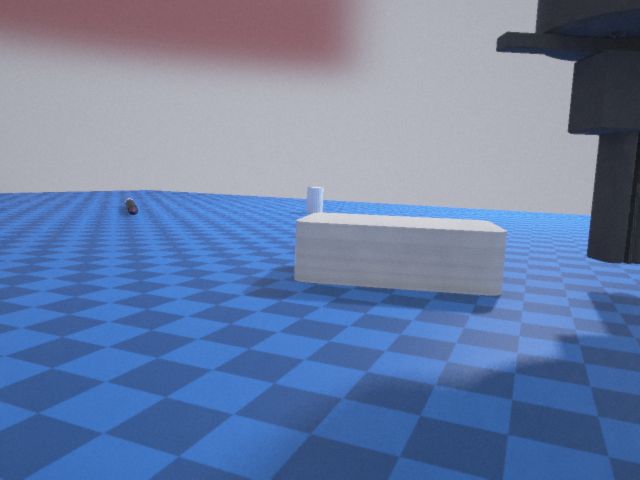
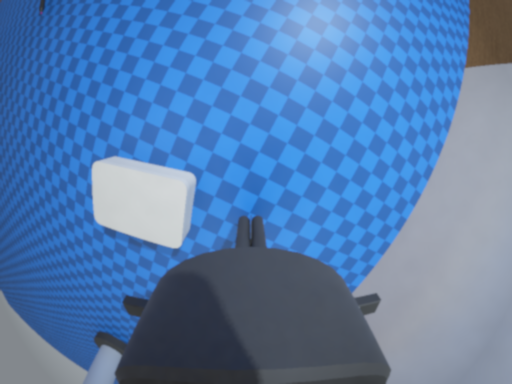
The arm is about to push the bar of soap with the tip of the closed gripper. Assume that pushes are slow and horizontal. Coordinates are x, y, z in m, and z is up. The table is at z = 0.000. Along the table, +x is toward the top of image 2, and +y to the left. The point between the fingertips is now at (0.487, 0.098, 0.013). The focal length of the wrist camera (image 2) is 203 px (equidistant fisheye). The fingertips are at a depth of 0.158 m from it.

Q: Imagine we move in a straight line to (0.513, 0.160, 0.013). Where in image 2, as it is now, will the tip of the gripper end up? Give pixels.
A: (171, 194)

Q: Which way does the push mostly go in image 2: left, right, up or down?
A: left

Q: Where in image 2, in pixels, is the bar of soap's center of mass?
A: (140, 199)

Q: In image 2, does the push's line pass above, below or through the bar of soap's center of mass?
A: Above it

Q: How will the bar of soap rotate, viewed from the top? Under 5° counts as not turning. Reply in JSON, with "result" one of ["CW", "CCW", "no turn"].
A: {"result": "CCW"}
